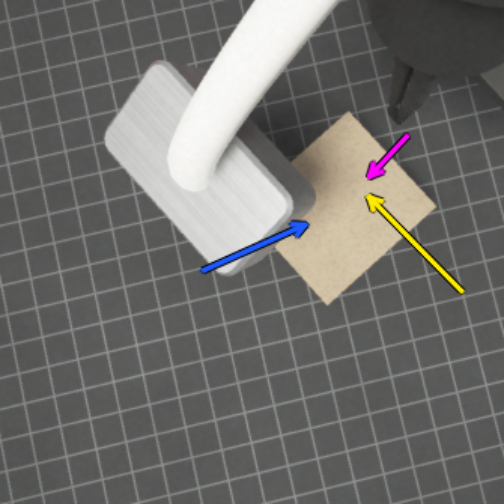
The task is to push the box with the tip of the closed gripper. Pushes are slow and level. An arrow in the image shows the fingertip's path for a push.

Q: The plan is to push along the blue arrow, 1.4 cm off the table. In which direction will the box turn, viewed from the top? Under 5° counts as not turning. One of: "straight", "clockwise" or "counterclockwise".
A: straight
